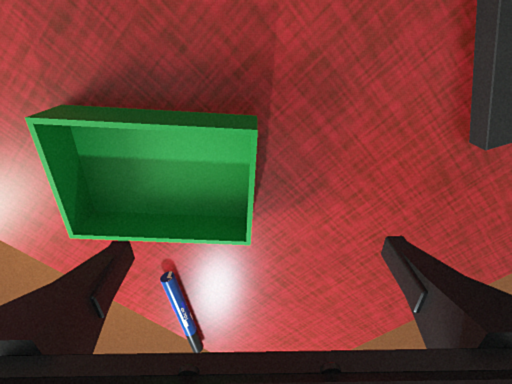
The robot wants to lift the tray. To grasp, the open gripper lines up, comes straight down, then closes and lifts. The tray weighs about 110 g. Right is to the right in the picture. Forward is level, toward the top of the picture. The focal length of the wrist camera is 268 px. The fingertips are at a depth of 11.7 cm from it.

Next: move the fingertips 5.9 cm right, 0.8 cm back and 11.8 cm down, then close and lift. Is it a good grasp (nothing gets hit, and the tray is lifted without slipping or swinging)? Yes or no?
No

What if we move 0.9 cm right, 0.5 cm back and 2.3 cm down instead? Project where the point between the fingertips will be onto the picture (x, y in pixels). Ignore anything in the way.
[273, 225]

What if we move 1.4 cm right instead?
[289, 247]
